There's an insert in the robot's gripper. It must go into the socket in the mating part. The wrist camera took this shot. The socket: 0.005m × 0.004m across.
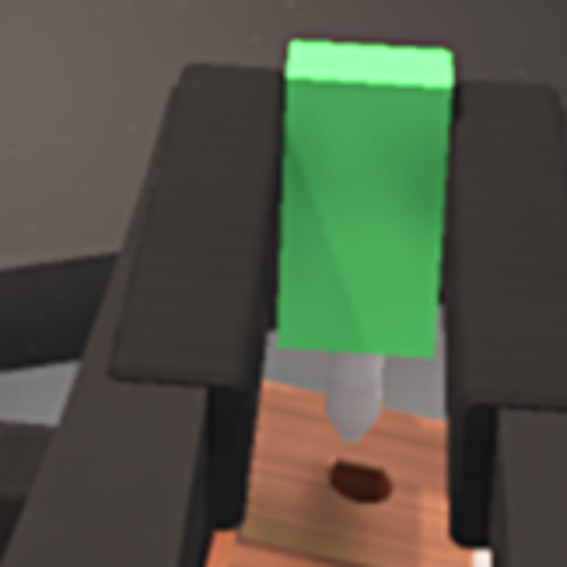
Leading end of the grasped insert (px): [351, 435]
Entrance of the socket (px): [360, 478]
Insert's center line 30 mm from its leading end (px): [368, 97]
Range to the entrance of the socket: 16.2 cm
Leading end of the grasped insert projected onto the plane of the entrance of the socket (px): [346, 452]
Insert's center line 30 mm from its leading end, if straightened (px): [441, 111]

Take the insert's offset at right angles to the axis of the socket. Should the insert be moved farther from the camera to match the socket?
No

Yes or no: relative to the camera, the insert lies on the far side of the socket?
Yes

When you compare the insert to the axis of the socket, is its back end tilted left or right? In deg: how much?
Left, 11°

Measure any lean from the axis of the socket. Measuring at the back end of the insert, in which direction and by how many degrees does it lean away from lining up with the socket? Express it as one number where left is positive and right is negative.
+11°
